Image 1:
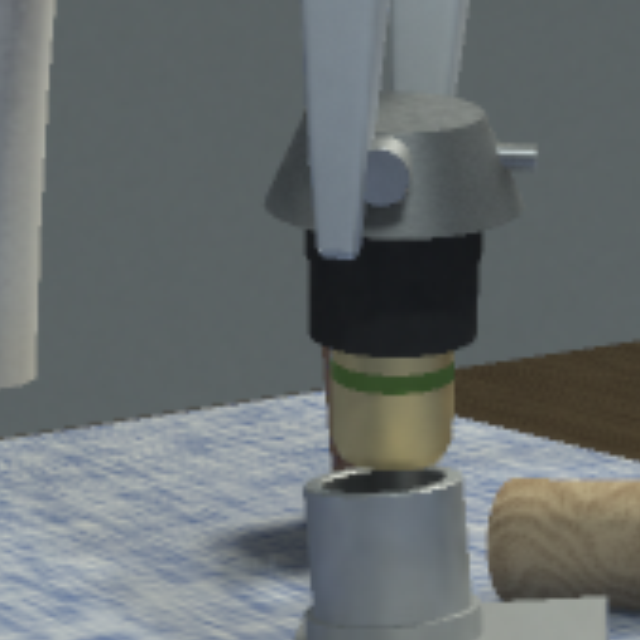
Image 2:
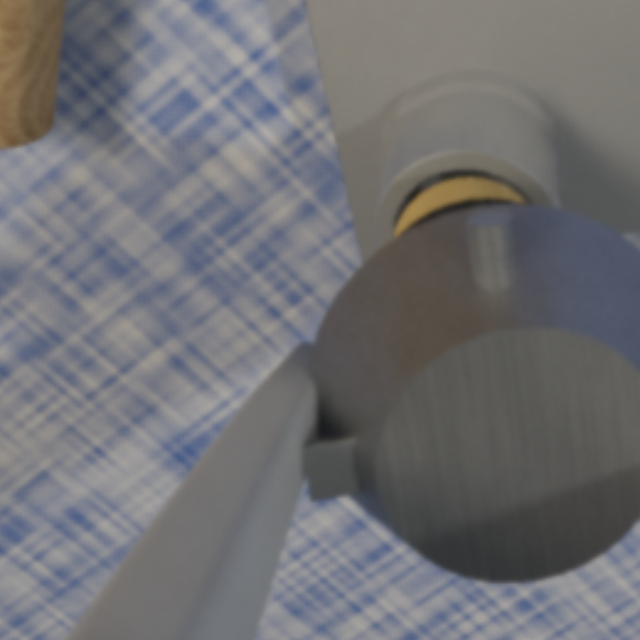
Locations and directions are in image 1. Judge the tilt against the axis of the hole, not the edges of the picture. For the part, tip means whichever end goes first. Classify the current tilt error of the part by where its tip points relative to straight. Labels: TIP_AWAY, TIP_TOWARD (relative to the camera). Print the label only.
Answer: TIP_AWAY
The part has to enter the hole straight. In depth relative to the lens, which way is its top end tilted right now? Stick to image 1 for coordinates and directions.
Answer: Toward the lens
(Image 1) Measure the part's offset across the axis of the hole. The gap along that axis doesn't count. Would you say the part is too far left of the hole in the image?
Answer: No
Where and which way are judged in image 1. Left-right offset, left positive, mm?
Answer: -2.4 mm
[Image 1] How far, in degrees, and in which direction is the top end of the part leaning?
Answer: 4° to the right
